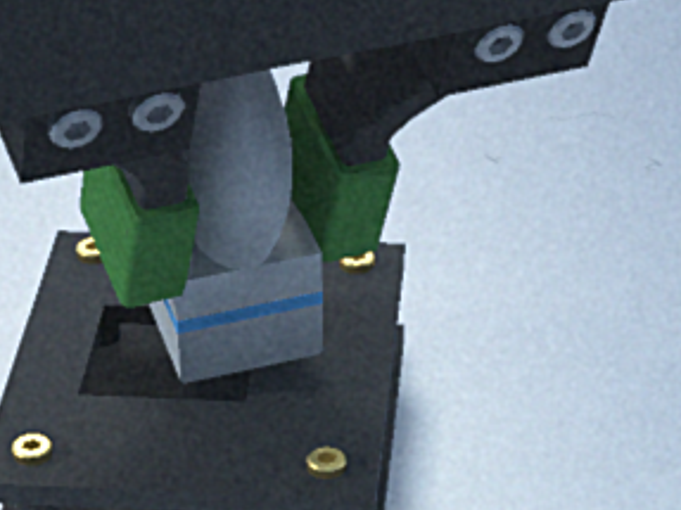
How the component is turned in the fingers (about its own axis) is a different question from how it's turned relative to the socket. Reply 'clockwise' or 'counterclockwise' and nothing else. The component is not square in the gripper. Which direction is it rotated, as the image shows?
clockwise
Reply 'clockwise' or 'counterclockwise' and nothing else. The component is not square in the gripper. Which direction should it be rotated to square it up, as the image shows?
counterclockwise
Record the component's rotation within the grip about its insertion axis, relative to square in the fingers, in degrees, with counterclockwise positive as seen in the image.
-6°
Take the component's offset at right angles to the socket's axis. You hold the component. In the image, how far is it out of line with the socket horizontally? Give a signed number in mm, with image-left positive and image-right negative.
-6.9 mm
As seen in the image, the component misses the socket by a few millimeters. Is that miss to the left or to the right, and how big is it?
To the right, 6.9 mm
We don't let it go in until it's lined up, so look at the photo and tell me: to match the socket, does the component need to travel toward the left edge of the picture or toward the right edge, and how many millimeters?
Toward the left edge, 6.9 mm
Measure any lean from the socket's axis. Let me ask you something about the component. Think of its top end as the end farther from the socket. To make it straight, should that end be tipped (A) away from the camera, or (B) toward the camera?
A
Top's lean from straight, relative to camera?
7° toward the camera.
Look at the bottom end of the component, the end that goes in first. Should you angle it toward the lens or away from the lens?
toward
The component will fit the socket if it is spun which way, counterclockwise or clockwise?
clockwise
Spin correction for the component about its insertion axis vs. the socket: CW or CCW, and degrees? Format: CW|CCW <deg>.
CW 22
